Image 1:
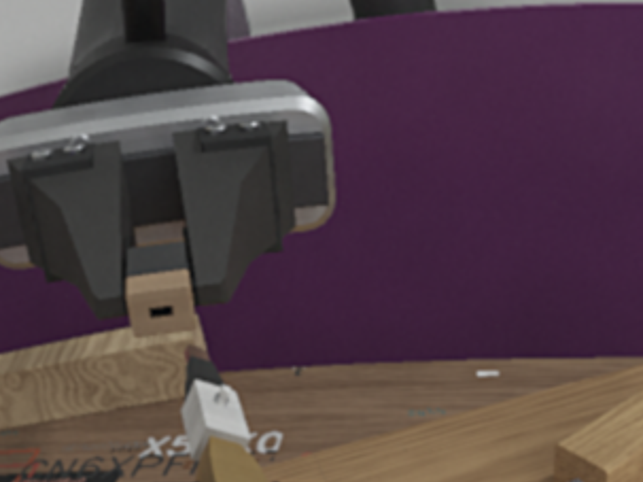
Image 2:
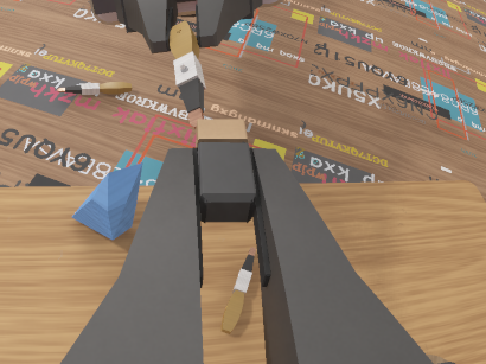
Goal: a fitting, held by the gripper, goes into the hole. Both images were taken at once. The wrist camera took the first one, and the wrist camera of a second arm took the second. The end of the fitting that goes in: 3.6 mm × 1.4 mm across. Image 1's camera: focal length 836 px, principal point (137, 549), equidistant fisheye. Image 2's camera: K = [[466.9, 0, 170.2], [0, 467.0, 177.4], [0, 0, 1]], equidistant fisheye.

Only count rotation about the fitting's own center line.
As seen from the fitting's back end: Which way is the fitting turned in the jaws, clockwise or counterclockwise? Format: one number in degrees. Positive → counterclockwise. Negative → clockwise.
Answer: -20
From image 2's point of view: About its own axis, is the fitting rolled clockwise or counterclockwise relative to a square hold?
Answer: counterclockwise
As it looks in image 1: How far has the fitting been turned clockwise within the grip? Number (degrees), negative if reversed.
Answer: 20
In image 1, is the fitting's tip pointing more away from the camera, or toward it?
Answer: away
